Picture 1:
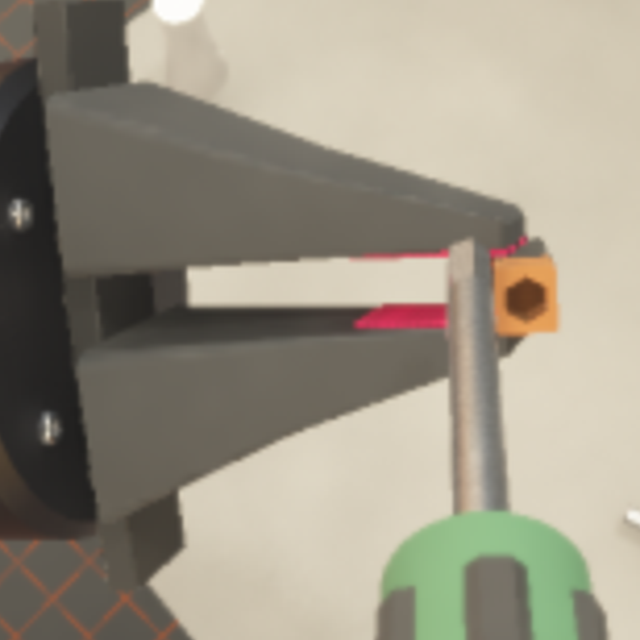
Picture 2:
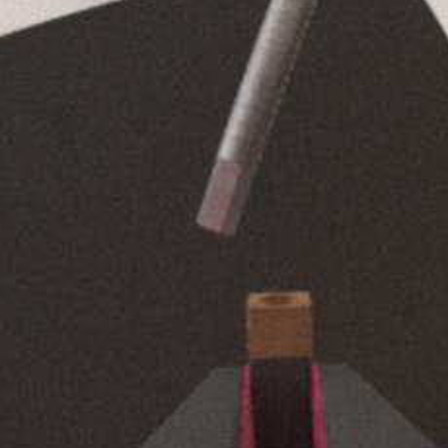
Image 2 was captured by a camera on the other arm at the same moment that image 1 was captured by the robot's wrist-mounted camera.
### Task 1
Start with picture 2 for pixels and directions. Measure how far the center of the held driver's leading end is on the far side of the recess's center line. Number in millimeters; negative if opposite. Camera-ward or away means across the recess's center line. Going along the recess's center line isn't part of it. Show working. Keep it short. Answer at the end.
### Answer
Tip at [214, 230], recess at [278, 299]
Gap along the axis ≈ 12.4 mm
Pushed straight in, it lands at [219, 315]
Its miss has a component of 12.7 px toward the camera
Scale that way ≈ 1.72 px/mm
Offset = 12.7 / 1.72 = 7.4 mm
Answer: -7.4
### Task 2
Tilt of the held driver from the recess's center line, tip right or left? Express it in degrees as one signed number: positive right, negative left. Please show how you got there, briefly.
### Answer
Tip at [214, 230]
30 mm back along its center line: [284, 26]
If it were straight, that would be at [206, 16]
The difference has a component of 78.1 px right
At about 7.29 px/mm, that's 78.1 / 7.29 = 10.7 mm
Its tail end leans asin(10.7 / 30) = 21° that way, so its tip points left
Answer: -21
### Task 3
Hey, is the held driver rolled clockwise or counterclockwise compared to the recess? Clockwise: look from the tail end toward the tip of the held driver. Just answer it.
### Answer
clockwise
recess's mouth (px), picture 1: [526, 300]
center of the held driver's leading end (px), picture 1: [468, 256]
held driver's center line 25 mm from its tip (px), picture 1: [473, 364]
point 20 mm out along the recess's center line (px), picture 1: [534, 329]
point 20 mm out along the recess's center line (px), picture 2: [274, 170]
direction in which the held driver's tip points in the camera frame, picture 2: [-0.33, 0.92, 0.20]
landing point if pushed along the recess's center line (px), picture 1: [467, 242]
